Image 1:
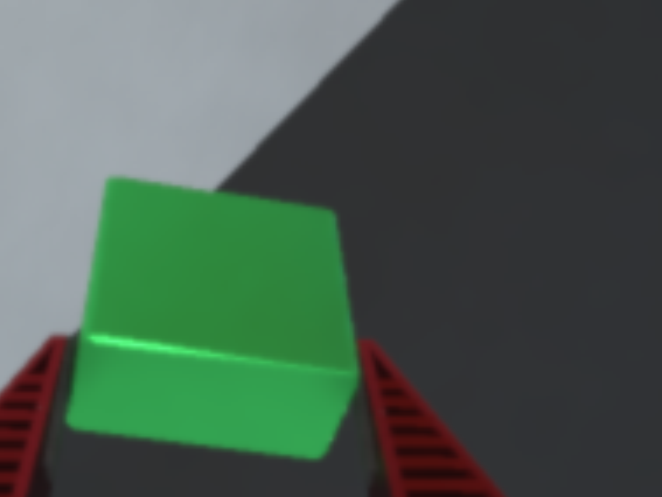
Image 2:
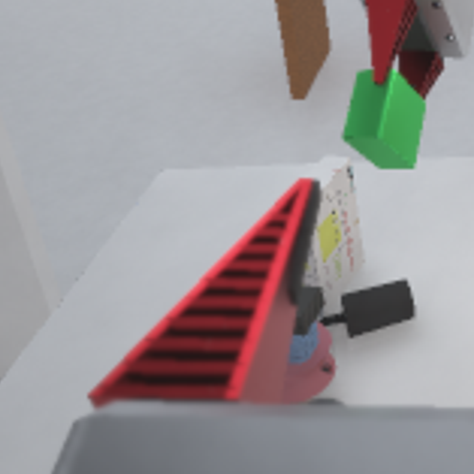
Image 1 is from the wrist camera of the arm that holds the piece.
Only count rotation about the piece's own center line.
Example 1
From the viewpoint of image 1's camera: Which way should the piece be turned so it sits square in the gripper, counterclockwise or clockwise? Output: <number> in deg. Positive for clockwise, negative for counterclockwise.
-11
